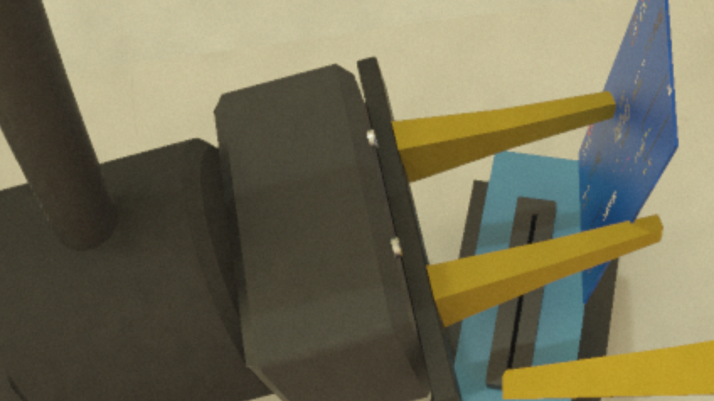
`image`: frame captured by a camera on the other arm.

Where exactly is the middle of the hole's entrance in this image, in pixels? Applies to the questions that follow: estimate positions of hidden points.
(522, 288)
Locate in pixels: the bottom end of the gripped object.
(581, 226)
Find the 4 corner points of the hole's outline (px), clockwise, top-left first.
(532, 216), (536, 217), (511, 365), (507, 364)
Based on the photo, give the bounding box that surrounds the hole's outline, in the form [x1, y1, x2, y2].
[507, 216, 536, 365]
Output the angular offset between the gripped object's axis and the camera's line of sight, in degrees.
31
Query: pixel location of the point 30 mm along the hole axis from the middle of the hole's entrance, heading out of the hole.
(523, 241)
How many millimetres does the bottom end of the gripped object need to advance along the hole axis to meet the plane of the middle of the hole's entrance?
2 mm
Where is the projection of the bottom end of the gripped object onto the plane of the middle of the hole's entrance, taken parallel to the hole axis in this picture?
(581, 229)
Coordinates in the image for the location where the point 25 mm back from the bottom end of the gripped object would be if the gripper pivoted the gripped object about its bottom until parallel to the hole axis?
(588, 182)
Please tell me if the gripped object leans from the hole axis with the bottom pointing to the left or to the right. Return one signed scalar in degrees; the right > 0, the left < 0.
-9
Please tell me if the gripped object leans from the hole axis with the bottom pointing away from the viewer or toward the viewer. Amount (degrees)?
1 degree away
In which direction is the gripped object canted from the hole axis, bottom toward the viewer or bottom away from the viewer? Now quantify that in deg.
1 degree away
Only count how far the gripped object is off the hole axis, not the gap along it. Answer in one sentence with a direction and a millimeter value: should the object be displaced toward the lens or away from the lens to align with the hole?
It should be displaced 23 mm toward the lens.
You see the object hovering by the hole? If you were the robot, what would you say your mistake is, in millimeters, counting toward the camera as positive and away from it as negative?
-23 mm
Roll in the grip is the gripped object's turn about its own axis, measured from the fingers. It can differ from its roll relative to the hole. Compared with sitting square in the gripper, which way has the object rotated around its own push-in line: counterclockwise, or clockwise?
It has rotated clockwise, by 13 degrees.
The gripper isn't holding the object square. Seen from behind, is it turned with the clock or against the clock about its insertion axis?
It's turned with the clock.
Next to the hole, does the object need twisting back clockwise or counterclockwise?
clockwise
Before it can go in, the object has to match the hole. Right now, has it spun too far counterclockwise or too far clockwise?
counterclockwise
